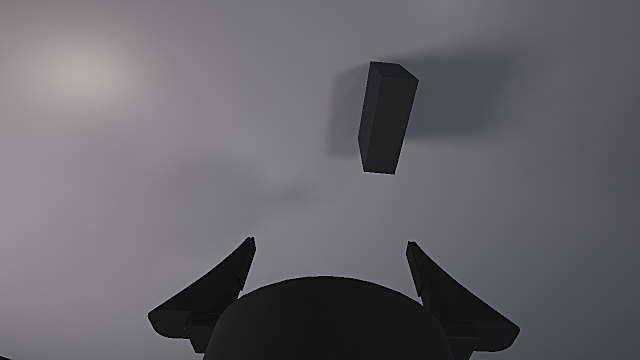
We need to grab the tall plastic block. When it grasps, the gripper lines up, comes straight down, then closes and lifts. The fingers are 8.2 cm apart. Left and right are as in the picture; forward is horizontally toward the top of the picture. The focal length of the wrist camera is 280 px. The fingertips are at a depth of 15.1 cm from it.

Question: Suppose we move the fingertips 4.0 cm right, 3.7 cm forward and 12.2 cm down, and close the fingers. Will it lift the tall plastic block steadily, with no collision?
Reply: Yes

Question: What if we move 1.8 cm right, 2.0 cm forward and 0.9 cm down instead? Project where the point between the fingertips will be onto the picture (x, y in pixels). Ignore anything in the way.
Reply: (364, 206)

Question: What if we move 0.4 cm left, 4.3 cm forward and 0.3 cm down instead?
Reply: (323, 172)
